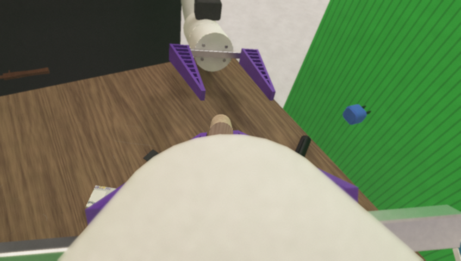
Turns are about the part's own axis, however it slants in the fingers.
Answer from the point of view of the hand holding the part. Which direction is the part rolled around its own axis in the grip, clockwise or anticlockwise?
Clockwise

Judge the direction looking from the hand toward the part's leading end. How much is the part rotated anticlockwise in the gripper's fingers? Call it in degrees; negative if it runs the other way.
-14

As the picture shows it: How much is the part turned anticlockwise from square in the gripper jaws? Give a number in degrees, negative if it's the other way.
-14

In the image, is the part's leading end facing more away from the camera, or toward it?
Away
